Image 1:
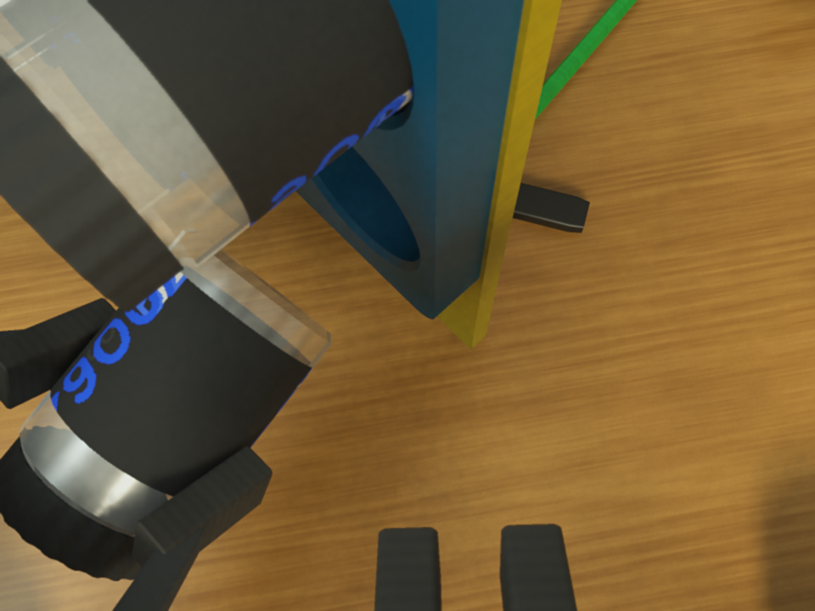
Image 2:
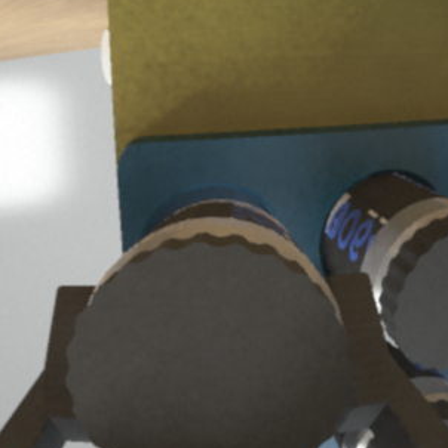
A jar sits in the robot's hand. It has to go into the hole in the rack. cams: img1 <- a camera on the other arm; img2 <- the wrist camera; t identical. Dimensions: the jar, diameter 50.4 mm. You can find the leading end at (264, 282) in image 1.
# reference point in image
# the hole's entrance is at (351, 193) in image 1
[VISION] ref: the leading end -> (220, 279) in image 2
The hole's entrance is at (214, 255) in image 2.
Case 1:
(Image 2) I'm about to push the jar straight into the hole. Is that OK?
Not yet. Swing the jar's rear end 5 degrees right and 12 degrees away from the camera, pivoting on its leading end. Move the jar 5.1 mm away from the camera. Then slide it straight in.

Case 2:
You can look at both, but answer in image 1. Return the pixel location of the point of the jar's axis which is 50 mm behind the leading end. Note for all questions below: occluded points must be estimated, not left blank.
(147, 427)

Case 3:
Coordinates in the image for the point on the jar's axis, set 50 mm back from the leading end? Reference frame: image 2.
(214, 329)

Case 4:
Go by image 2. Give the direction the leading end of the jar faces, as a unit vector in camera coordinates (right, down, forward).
[0.12, 0.09, 0.99]

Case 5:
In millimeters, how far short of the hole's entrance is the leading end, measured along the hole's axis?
34.3 mm

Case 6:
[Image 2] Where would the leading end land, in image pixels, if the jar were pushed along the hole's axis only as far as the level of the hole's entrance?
(209, 244)

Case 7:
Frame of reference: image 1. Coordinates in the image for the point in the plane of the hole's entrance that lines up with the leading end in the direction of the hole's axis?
(357, 206)

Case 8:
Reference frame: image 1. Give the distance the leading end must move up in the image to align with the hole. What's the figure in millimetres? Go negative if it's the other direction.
3.6
